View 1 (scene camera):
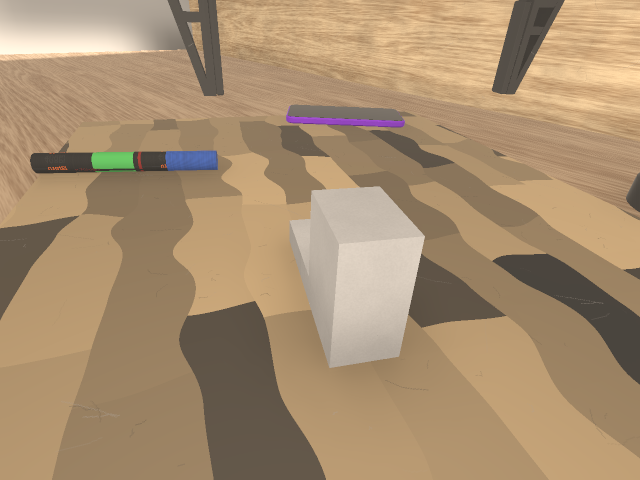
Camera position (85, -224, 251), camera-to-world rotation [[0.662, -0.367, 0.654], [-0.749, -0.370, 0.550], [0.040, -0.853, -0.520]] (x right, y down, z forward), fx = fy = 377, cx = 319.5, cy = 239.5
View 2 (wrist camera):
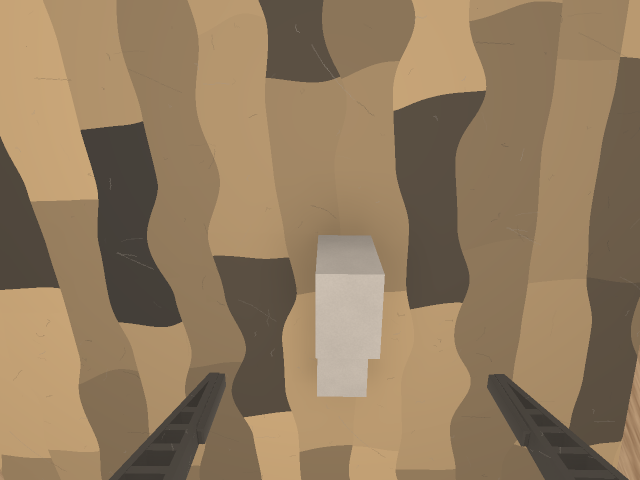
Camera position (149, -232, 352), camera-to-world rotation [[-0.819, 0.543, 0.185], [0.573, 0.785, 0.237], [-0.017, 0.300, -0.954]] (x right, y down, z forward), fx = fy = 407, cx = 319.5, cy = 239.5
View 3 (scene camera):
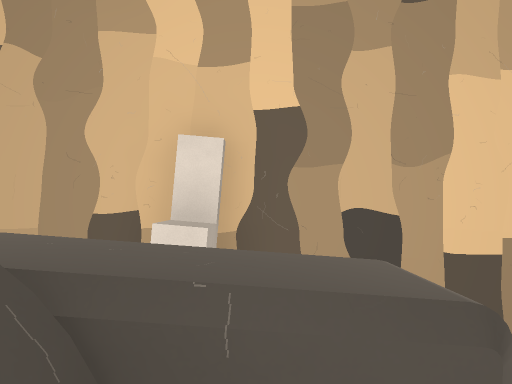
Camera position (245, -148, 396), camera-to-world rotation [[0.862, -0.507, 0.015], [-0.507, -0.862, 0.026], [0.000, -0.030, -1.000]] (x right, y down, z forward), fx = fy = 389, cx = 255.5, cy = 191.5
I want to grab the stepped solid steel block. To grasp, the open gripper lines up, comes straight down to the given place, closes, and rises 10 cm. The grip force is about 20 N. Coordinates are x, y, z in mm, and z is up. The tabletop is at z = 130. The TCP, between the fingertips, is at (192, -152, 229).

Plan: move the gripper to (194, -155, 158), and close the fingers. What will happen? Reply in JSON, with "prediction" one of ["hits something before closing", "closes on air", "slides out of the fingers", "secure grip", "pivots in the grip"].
{"prediction": "secure grip"}
